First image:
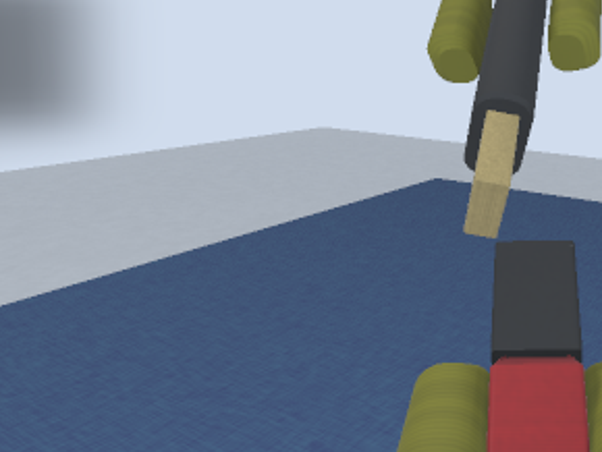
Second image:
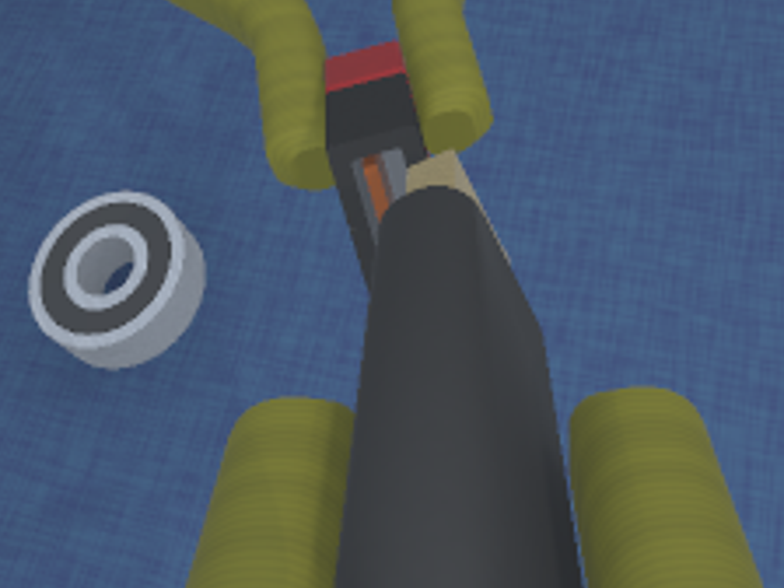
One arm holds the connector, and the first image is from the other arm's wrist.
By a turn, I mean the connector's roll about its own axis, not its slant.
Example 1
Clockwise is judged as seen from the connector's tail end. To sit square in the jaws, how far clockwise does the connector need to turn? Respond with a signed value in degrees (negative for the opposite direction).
23
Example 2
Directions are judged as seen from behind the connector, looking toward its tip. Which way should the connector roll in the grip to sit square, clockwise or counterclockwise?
clockwise
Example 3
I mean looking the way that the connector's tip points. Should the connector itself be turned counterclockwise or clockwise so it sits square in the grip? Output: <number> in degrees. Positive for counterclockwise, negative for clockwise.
-23
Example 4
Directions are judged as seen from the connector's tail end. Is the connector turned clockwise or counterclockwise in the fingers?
counterclockwise
